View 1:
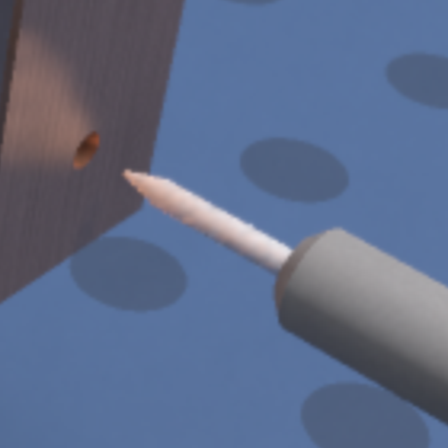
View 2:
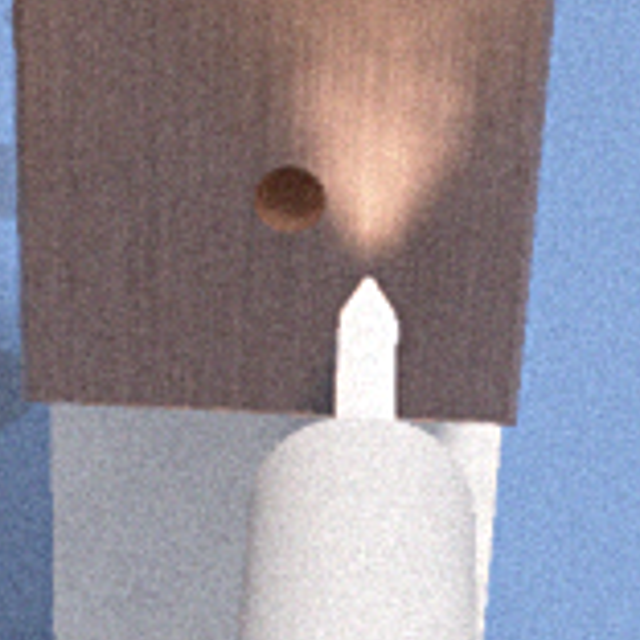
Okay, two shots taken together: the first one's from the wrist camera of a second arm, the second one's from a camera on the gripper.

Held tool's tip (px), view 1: x=124, y=172
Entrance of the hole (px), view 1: x=86, y=150
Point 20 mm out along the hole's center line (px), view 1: x=251, y=243
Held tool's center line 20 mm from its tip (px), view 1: x=288, y=265
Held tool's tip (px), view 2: x=368, y=281
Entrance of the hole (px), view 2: x=290, y=199
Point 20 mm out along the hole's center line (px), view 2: x=274, y=388
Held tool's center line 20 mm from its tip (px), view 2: x=362, y=480
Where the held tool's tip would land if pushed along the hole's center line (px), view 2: x=369, y=263
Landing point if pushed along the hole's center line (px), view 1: x=108, y=163
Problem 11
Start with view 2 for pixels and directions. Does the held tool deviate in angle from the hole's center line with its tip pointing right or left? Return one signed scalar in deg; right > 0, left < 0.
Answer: 0
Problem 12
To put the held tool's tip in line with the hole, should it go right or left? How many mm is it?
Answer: 5 mm left
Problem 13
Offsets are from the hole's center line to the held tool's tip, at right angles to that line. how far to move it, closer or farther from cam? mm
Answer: closer, 4 mm
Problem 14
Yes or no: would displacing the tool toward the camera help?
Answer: Yes
